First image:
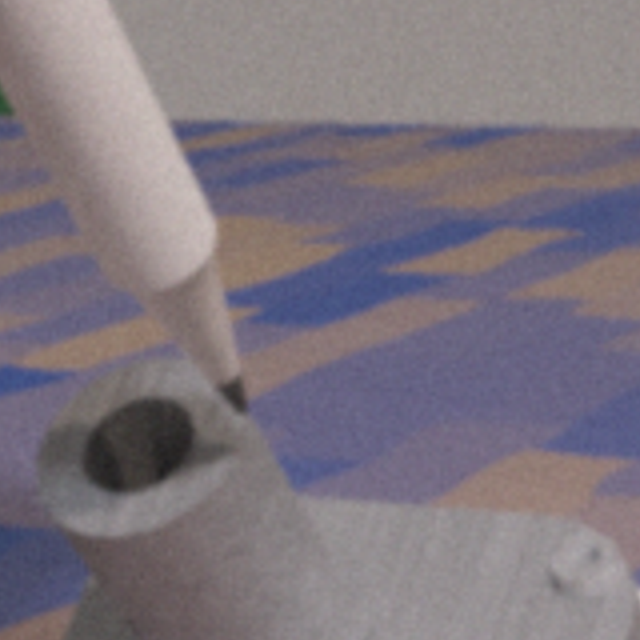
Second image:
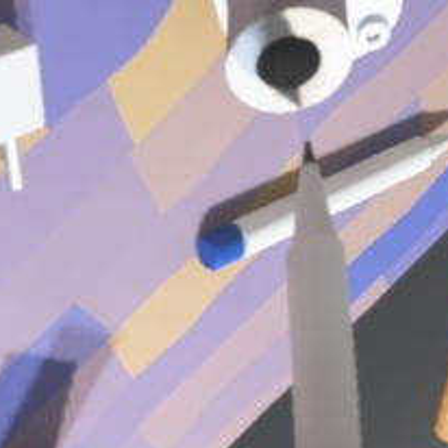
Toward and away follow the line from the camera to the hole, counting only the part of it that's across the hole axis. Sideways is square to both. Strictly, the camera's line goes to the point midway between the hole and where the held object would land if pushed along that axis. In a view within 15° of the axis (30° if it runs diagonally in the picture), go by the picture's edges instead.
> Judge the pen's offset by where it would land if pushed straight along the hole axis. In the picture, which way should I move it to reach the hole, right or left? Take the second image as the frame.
left
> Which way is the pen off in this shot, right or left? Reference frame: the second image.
It's off to the right.
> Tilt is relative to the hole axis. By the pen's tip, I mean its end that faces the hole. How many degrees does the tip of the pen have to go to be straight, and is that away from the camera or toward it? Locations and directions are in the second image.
3°, away from the camera
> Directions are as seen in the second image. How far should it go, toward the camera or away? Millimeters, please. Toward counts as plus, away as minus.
+11.1 mm
